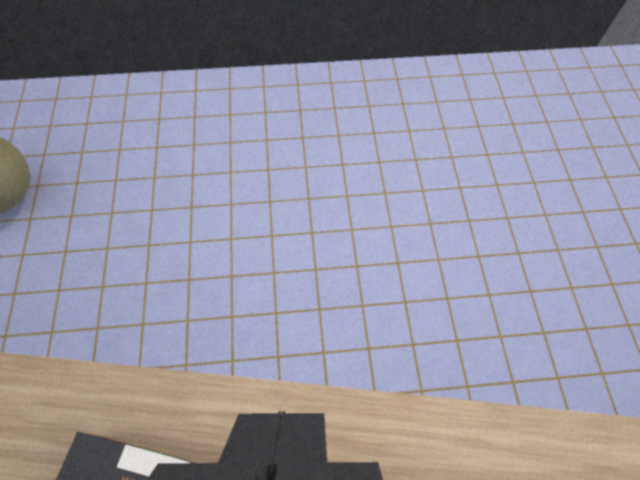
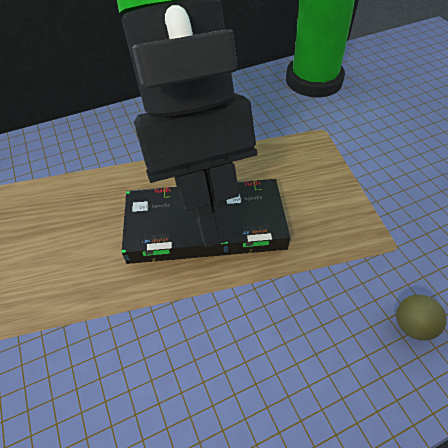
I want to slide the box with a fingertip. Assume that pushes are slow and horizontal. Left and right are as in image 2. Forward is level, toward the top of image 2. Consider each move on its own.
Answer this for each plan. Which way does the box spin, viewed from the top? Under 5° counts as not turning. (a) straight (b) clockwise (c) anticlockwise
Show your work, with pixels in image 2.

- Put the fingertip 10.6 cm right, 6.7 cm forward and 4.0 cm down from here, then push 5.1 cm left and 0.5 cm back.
Center of mass: [204, 219]
Path: [311, 211] to [267, 215]
Looking along the push, its line passes 0.1 cm left of the center of mass.
That leaves almost no lever to turn it.
Answer: a

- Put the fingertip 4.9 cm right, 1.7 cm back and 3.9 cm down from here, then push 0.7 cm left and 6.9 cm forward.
Center of mass: [204, 219]
Path: [267, 275] to [256, 220]
Looking along the push, its line passes 5.8 cm right of the center of mass.
Pushing on the right turns it counterclockwise.
Answer: c

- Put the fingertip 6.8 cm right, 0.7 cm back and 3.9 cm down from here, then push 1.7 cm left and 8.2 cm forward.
Center of mass: [204, 219]
Path: [284, 266] to [263, 205]
Looking along the push, its line passes 7.0 cm right of the center of mass.
Pushing on the right turns it counterclockwise.
Answer: c

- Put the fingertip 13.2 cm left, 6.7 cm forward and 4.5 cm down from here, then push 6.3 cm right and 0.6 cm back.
Center of mass: [204, 219]
Path: [105, 215] to [159, 218]
The line of the push goes through the center of mass.
That leaves almost no lever to turn it.
Answer: a
